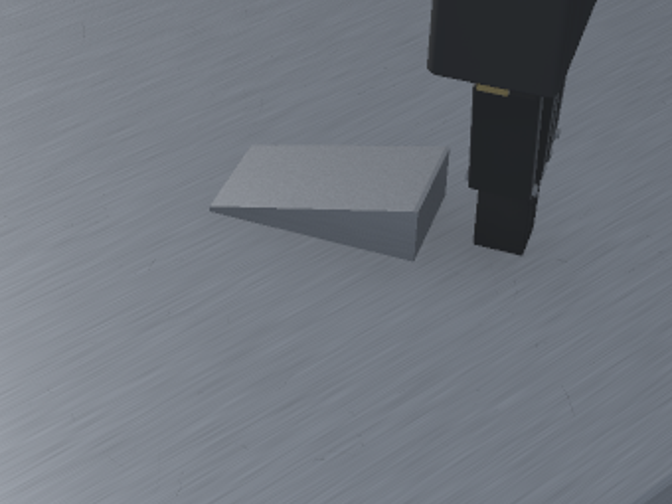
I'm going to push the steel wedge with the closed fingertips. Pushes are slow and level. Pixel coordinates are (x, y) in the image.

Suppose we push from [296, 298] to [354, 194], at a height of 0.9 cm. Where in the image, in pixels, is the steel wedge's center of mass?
[355, 193]

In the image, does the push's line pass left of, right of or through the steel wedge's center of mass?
Through it

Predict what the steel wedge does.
It slides along with almost no turn.
